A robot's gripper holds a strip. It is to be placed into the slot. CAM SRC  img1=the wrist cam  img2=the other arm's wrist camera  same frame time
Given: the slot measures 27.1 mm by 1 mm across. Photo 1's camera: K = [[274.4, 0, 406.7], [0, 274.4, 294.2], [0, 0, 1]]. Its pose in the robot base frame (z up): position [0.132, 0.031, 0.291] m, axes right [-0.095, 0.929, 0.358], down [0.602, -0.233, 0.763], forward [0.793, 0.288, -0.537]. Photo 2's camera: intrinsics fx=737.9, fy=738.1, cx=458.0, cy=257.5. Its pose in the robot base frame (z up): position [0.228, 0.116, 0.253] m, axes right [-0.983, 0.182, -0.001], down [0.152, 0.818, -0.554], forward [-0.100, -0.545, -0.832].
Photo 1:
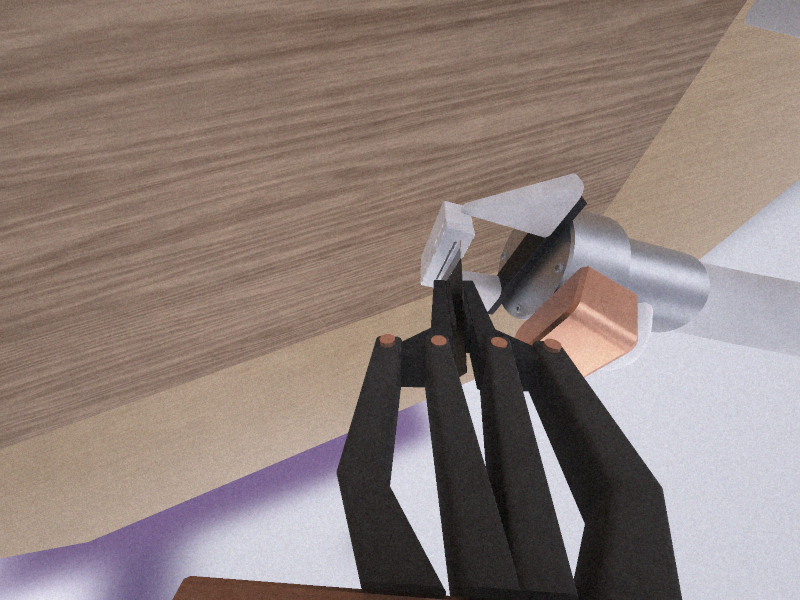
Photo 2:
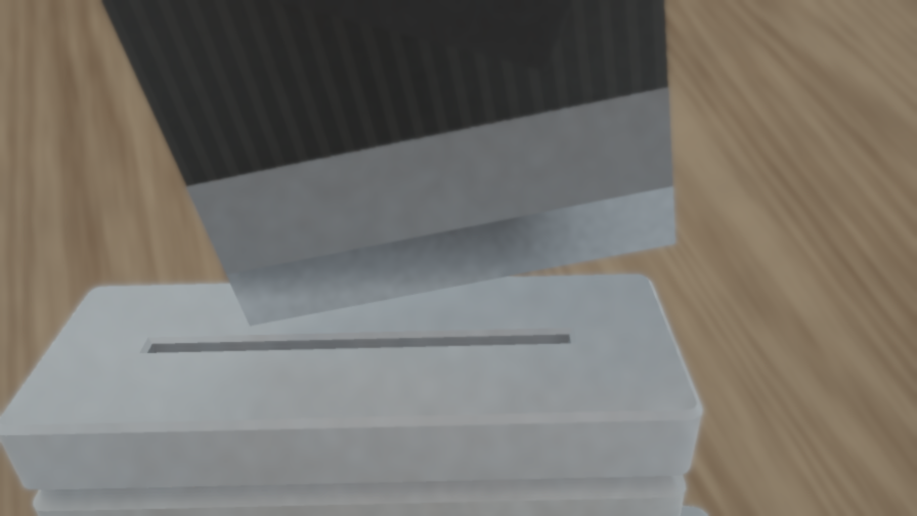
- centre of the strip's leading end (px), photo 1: (450,258)
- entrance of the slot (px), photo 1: (445,262)
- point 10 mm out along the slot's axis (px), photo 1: (446,276)
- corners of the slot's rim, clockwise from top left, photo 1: (454,242), (456,242), (437,279), (435,279)
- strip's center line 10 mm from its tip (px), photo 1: (450,275)
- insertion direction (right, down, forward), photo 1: [0.03, -0.76, 0.65]
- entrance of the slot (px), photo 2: (359,340)
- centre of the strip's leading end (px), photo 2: (458,283)
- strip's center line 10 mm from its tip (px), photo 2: (421,136)
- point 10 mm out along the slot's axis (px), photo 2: (342,202)
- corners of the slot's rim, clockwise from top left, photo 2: (153,340), (566,330), (569,340), (148,350)
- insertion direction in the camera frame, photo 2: [0.02, 0.84, 0.54]
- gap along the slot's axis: 4 mm
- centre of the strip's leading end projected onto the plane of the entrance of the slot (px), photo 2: (459,335)
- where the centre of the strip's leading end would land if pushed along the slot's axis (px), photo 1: (449,252)
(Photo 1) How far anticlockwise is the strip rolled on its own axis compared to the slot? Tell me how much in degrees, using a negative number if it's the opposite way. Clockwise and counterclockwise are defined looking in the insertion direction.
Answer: +2
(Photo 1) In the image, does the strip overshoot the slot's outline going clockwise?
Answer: No.
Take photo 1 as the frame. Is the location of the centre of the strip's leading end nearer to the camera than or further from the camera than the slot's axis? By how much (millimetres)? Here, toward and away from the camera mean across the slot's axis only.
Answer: nearer, 6 mm
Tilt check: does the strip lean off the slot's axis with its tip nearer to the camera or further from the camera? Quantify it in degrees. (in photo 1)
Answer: nearer, 10°
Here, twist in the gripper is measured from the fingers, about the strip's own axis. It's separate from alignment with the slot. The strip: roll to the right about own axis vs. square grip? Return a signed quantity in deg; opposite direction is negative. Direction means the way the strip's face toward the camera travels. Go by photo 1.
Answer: +14
